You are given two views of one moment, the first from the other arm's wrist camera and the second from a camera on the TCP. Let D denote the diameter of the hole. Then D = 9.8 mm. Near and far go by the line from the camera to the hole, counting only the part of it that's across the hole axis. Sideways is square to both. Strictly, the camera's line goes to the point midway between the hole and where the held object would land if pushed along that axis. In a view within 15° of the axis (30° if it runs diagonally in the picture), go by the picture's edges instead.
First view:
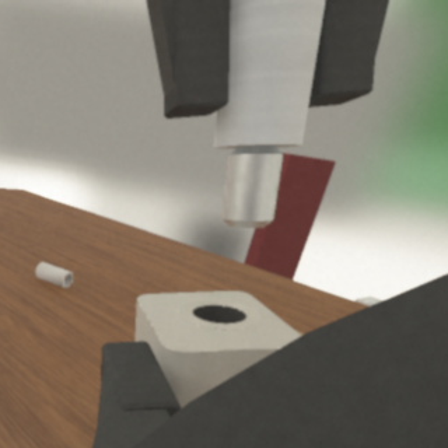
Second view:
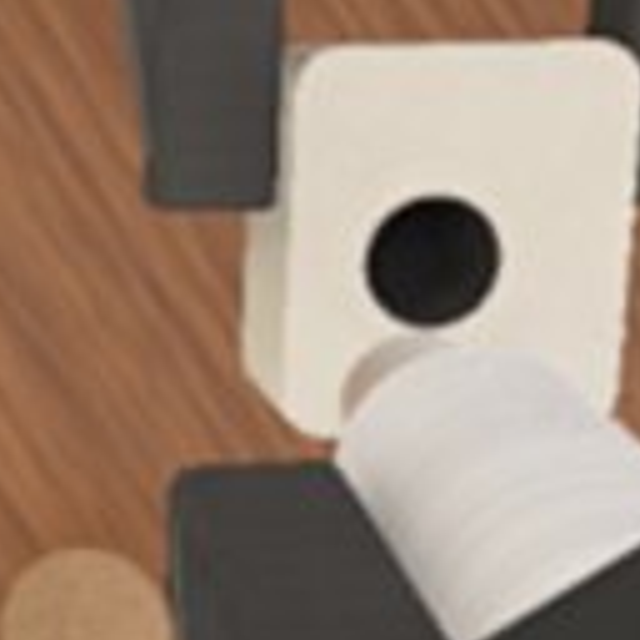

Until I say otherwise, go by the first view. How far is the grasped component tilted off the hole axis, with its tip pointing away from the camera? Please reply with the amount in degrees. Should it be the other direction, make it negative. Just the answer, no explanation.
-6
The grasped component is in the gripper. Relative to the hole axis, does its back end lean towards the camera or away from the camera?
Away
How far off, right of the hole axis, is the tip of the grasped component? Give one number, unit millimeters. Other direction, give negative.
3
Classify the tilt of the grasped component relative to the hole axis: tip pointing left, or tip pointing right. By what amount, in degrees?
0 deg
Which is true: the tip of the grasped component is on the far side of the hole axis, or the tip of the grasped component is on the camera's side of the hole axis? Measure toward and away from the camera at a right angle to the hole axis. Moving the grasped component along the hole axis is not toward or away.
Far side
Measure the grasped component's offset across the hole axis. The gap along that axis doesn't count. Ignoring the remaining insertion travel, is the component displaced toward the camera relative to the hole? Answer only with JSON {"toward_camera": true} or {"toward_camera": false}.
{"toward_camera": false}
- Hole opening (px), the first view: (219, 314)
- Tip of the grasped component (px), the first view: (245, 226)
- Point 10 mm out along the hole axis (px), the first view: (225, 262)
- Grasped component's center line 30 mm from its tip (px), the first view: (269, 45)
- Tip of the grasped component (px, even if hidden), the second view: (407, 395)
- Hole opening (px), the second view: (432, 262)
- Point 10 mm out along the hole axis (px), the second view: (476, 281)
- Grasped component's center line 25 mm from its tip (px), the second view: (526, 546)
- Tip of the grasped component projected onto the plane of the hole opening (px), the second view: (349, 352)
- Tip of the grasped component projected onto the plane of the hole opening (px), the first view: (235, 301)
